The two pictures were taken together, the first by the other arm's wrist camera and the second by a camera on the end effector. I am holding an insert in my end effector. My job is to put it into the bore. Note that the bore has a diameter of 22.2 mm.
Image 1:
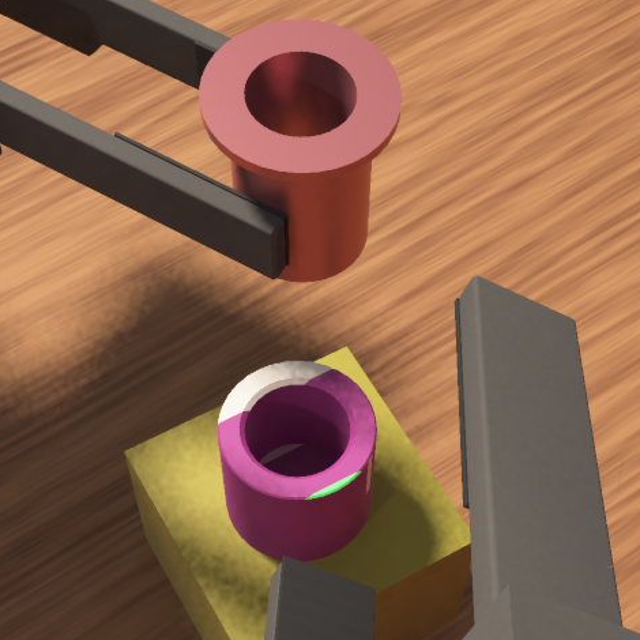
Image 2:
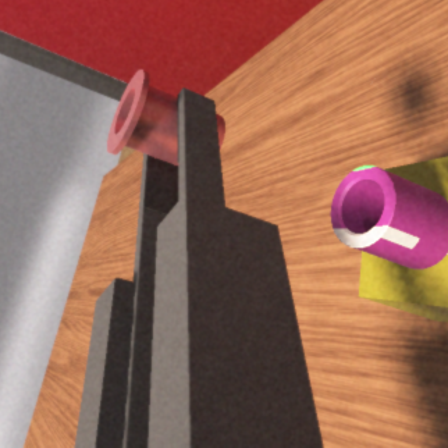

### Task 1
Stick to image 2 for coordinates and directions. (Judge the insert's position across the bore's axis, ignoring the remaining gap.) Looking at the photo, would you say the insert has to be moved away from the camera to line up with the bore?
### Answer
No
